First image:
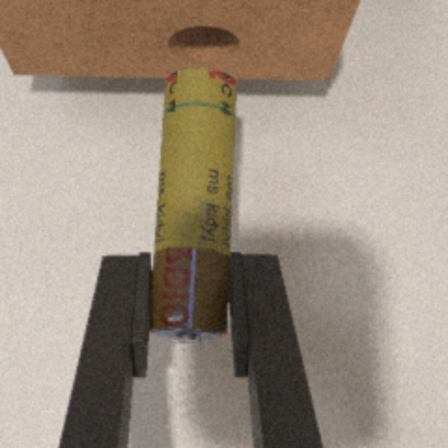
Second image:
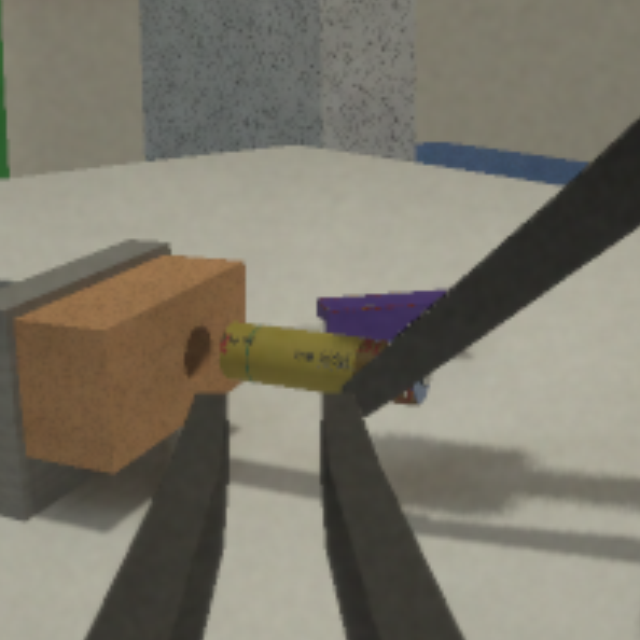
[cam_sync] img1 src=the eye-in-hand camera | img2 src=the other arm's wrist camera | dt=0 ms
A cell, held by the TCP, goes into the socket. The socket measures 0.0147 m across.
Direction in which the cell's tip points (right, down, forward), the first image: [0.05, -0.96, 0.27]
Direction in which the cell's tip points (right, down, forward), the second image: [-0.90, -0.10, 0.43]
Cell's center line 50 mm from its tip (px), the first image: (187, 335)
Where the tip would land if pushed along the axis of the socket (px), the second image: (197, 346)
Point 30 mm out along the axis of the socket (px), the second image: (308, 367)
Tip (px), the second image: (231, 350)
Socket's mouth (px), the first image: (203, 44)
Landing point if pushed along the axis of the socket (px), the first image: (201, 38)
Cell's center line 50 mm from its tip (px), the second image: (423, 375)
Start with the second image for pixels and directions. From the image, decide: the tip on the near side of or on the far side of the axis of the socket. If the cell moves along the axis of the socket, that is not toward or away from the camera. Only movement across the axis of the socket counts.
Near side
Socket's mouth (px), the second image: (198, 354)
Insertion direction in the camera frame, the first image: [0.02, -0.96, 0.28]
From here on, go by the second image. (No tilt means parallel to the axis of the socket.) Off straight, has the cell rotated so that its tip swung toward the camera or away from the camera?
Away from the camera
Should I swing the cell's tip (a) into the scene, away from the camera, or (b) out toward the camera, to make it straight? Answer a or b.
b
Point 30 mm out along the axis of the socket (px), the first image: (201, 183)
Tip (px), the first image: (201, 82)
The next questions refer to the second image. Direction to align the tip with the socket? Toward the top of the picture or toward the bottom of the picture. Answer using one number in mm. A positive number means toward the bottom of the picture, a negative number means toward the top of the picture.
2.1
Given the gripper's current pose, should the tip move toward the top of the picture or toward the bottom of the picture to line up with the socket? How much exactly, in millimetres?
Down, 2.1 mm
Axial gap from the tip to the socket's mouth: 9.7 mm
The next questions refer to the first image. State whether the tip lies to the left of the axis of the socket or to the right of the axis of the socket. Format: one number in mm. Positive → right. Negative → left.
-0.4
